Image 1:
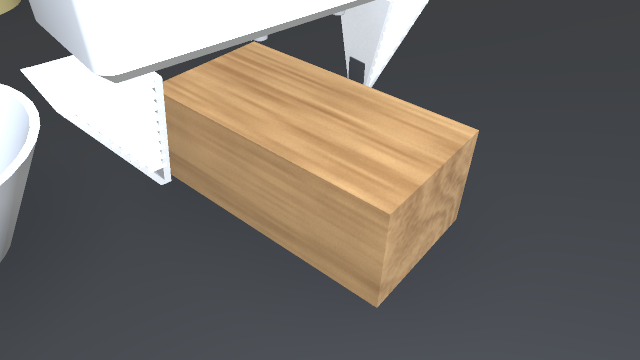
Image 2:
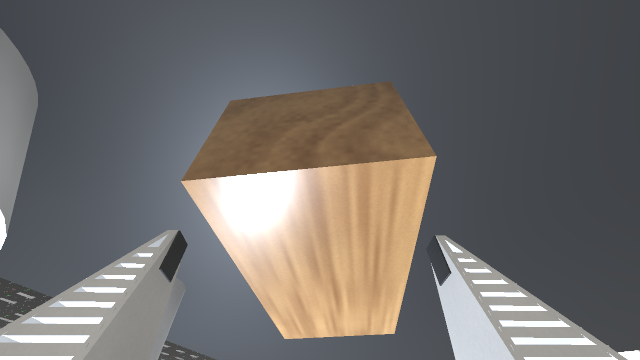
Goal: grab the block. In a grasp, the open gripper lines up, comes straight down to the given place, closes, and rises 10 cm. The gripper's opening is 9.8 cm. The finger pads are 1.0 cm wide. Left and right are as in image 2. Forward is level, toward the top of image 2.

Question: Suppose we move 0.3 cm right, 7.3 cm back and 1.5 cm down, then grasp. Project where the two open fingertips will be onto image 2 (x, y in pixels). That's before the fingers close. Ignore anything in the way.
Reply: [240, 287] and [394, 288]

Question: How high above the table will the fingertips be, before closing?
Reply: 1.9 cm

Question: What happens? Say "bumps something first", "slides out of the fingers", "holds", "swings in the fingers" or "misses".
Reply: holds
